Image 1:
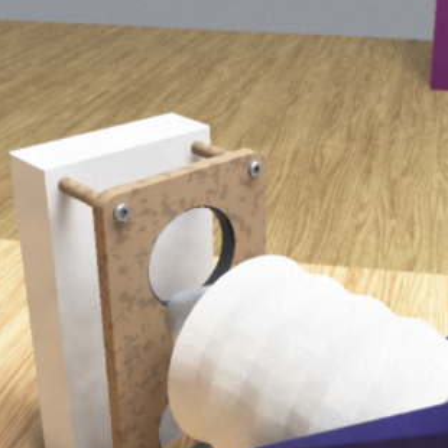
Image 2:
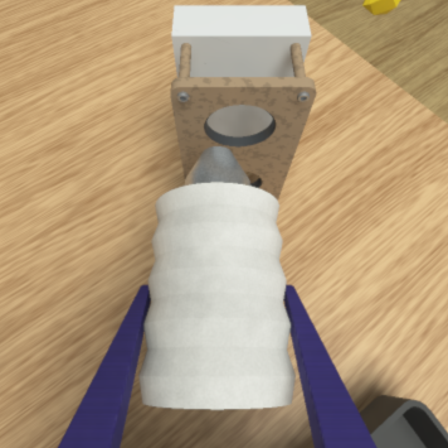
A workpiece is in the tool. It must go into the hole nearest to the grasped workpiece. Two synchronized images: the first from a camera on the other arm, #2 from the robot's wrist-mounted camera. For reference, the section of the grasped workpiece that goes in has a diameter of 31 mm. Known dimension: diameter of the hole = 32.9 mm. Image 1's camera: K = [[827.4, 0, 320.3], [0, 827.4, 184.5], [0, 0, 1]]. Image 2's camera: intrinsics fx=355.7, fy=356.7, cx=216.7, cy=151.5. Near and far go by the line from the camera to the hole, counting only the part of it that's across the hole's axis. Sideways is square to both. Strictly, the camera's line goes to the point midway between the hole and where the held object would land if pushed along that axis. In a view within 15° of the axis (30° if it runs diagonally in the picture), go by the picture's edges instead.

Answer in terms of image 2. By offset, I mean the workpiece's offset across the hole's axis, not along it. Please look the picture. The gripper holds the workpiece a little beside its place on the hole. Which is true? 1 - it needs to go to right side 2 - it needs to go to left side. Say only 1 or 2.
1
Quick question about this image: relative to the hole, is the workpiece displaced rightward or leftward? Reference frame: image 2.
It's displaced leftward.
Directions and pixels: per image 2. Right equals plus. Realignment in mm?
11.4 mm
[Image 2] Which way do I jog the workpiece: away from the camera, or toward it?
toward
